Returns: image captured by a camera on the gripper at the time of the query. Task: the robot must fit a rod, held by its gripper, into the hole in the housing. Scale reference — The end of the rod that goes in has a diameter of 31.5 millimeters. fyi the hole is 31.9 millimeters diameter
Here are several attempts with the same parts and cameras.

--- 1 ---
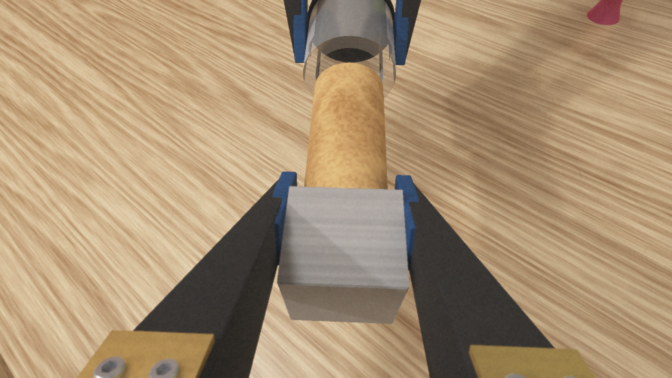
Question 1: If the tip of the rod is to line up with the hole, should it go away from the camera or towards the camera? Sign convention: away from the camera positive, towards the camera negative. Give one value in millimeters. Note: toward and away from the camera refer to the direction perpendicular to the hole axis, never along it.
0
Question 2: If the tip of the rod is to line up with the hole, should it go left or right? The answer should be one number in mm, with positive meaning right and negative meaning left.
0
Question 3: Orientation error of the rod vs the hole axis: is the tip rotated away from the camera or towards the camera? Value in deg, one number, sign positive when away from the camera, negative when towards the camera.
0
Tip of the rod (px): (348, 91)
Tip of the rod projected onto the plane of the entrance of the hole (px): (349, 77)
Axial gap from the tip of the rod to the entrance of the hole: 10 mm

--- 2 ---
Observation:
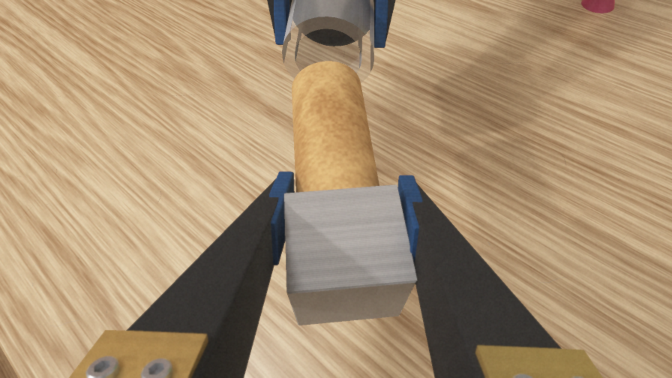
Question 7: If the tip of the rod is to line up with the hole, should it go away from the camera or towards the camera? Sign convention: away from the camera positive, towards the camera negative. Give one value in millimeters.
-2
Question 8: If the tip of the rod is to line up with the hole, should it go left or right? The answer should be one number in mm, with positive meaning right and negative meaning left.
-1
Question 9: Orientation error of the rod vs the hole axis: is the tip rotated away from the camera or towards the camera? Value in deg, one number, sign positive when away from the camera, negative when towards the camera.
1
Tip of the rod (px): (326, 89)
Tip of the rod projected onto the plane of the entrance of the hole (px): (329, 63)
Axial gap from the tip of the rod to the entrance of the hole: 18 mm
